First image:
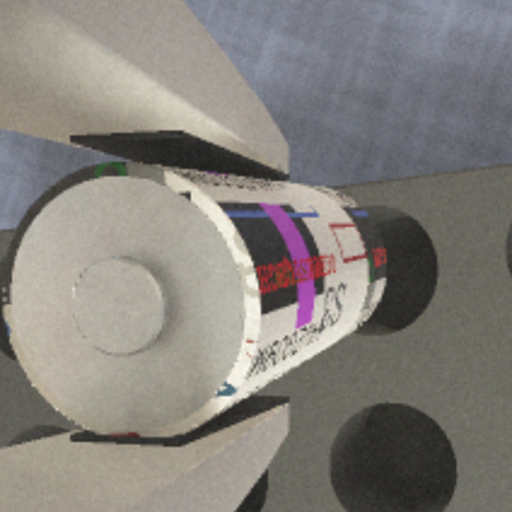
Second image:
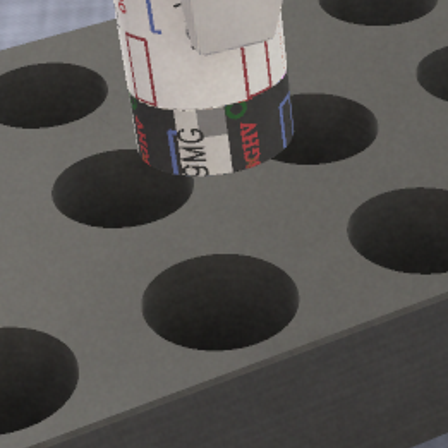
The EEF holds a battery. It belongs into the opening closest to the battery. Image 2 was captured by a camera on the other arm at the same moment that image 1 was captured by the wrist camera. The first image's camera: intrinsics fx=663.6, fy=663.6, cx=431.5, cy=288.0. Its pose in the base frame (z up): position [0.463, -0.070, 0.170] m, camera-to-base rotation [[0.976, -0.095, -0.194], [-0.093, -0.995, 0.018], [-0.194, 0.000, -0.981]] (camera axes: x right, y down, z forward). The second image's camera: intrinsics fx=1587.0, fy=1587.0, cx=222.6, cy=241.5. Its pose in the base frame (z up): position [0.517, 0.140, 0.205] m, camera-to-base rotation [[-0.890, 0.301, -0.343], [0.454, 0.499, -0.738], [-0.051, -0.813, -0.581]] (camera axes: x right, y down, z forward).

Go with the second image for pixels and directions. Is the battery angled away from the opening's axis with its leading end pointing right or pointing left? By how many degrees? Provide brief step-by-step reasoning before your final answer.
Leading end at (216, 140)
10 mm back along its center line: (208, 85)
If it were straight, that would be at (212, 87)
The difference has a component of 4.1 px left
At about 6.17 px/mm, that's 4.1 / 6.17 = 0.7 mm
Its rear end leans asin(0.7 / 10) = 4° that way, so its leading end points right
So: Right, 4°

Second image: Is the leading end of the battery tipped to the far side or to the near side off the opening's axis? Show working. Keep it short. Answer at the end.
If it were straight, the battery would be seen about 58° from end-on
It's seen about 63° from end-on
Its rear end leans 63 - 58 = 5° to the far side, so its leading end points to the near side
So: Near side

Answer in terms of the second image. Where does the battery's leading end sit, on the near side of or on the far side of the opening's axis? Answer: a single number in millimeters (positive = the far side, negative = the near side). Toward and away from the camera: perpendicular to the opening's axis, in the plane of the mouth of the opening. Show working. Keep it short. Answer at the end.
The second image: leading end at (216, 140), opening at (220, 300)
The first image: leading end at (310, 265), opening at (373, 270)
Let g be the gap along the axis, d the offset away from the second image's camera, and s the offset to the right in the second image
s ≈ 1.0 mm
In the second image it looks 26.5 mm out along the axis: 0.79 g + 0.61 d = 26.5
In the first image it looks 0.1 mm across the axis (down is positive): 0.97 d - 0.24 s = 0.1
Solving: g = 33.3 mm, d = 0.4 mm
So: 0.4

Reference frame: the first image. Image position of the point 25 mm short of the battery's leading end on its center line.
(244, 279)

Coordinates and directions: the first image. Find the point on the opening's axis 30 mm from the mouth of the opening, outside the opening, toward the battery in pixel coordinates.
(323, 265)

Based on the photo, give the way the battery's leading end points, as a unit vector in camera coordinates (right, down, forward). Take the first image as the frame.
[0.16, -0.11, 0.98]

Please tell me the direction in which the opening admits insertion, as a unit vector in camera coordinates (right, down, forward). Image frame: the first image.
[0.19, 0.00, 0.98]

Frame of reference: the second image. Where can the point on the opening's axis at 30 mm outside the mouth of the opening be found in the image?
(210, 157)

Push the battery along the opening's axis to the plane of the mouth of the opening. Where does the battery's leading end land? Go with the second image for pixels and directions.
(225, 298)

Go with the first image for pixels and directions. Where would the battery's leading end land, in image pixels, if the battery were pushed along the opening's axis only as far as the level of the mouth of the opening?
(368, 270)
